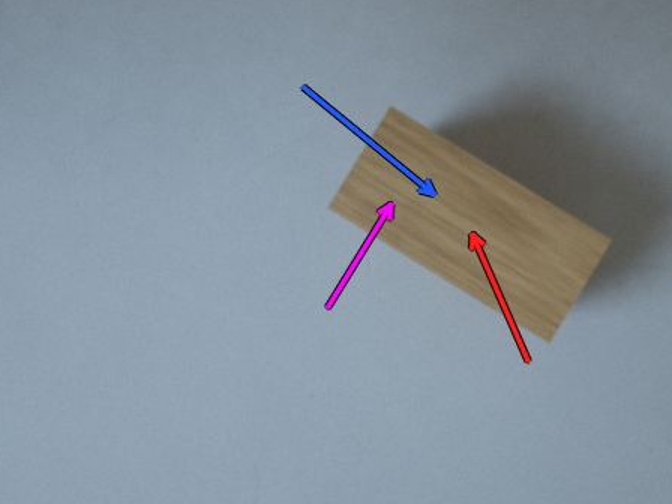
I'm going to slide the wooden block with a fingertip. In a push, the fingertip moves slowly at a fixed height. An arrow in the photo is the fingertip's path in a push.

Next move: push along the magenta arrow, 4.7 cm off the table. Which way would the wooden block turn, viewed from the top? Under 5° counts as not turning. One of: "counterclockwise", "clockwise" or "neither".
clockwise

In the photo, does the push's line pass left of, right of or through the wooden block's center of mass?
Left of it

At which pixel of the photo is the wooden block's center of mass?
(469, 226)

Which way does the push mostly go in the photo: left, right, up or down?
up

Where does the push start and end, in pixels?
From (328, 306) to (390, 204)
